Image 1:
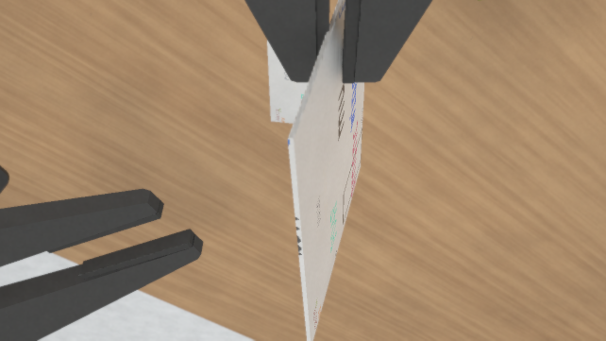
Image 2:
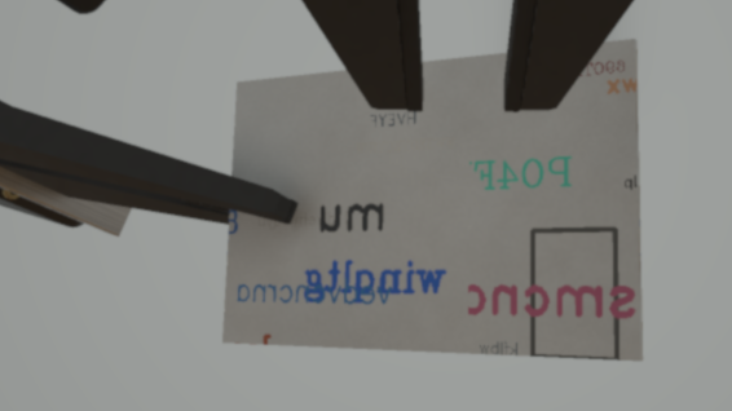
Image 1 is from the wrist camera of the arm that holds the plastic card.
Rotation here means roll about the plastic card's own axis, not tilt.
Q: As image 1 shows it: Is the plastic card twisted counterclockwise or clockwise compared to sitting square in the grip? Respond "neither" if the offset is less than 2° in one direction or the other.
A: Clockwise

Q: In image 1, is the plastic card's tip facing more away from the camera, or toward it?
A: Away

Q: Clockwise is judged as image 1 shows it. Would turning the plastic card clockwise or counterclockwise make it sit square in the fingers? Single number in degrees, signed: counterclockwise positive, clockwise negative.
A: 14

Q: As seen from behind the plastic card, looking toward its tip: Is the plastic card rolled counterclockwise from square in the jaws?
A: No
